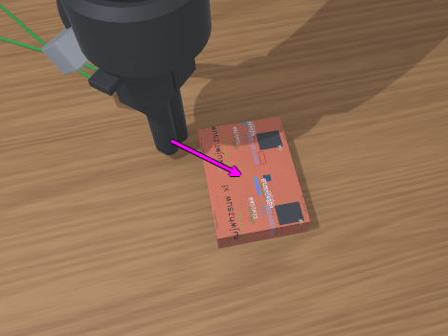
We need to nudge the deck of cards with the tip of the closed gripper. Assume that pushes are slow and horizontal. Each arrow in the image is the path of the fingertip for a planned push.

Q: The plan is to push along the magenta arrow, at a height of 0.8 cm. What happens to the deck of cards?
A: It slides, and turns clockwise by about 25° (seen from above).
